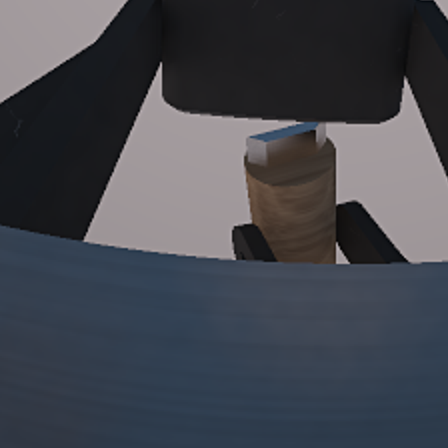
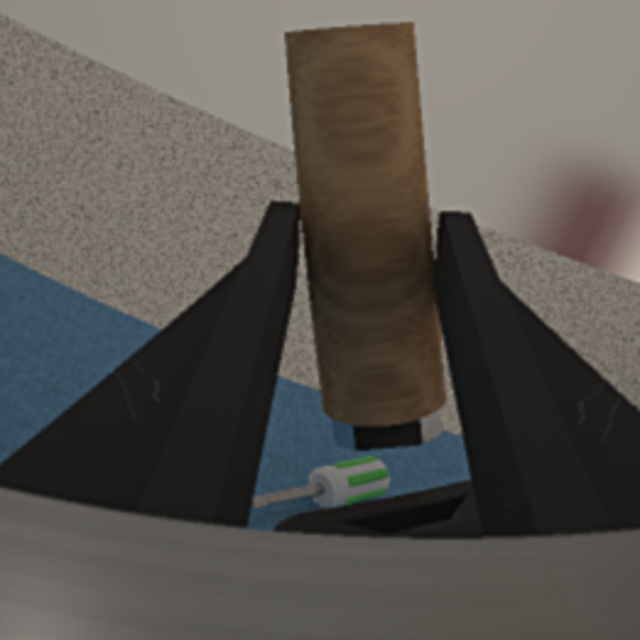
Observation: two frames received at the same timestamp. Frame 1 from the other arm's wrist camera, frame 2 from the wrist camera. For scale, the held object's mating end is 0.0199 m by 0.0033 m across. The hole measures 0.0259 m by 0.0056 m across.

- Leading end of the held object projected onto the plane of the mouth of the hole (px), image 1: (291, 89)

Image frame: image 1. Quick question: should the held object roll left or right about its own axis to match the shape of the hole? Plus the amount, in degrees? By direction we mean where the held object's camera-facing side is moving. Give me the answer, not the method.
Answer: 20 degrees left
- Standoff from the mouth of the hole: 11.7 mm
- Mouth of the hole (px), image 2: (412, 515)
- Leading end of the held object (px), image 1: (288, 131)
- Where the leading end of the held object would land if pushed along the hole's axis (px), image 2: (384, 491)
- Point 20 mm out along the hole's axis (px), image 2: (422, 432)

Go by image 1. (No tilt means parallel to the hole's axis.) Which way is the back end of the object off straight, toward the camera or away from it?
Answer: Away from the camera, by 12°.

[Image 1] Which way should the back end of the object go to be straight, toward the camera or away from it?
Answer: Toward the camera, by 12°.

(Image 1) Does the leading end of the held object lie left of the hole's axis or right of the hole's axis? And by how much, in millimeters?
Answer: 1.8 mm right

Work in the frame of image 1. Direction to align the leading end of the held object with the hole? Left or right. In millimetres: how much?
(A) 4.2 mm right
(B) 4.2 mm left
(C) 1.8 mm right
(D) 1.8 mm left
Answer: D

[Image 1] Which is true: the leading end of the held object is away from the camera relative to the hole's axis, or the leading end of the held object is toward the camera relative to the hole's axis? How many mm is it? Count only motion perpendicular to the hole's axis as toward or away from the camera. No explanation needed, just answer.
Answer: 8.4 mm away

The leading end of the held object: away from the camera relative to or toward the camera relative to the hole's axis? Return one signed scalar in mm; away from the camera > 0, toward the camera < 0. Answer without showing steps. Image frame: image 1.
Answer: 8.4
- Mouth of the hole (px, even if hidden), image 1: (282, 108)

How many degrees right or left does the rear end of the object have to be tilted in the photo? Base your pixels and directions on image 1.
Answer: 5° left.

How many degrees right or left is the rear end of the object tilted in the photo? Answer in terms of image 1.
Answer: 5° right.
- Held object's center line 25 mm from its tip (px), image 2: (375, 322)
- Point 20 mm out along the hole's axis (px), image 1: (277, 179)
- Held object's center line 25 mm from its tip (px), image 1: (292, 196)
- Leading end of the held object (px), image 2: (388, 445)
